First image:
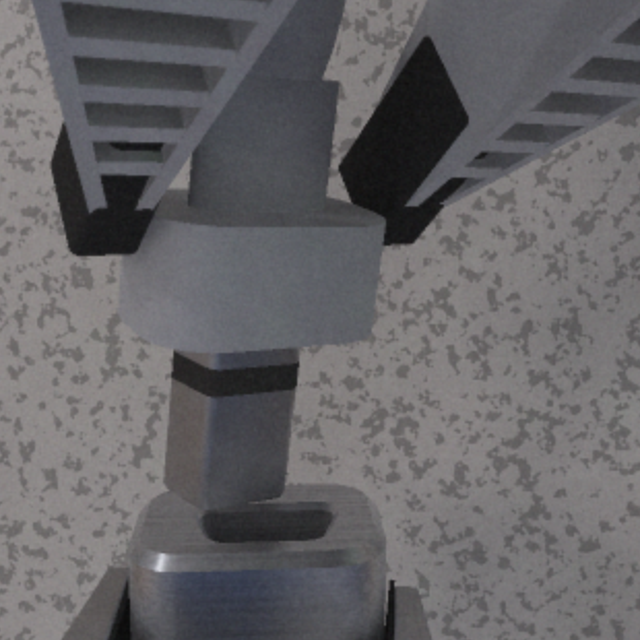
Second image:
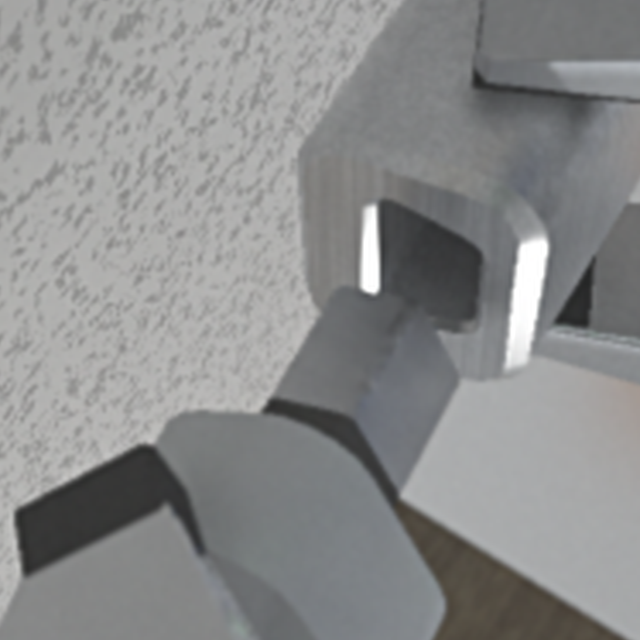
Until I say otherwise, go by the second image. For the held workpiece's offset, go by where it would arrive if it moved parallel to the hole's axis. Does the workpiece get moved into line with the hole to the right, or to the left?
left

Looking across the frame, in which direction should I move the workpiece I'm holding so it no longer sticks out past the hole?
To the left.

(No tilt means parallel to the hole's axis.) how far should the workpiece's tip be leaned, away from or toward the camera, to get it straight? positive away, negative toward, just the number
-7°

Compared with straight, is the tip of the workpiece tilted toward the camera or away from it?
The tip is tilted 7° away from the camera.

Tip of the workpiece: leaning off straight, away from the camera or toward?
Away

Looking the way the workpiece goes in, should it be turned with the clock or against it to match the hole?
With it

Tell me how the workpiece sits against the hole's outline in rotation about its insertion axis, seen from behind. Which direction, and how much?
Counterclockwise, 27 degrees

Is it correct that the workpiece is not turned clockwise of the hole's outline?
Yes

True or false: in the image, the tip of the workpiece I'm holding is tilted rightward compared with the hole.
False

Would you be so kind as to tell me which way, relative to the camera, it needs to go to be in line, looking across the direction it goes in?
Toward the camera
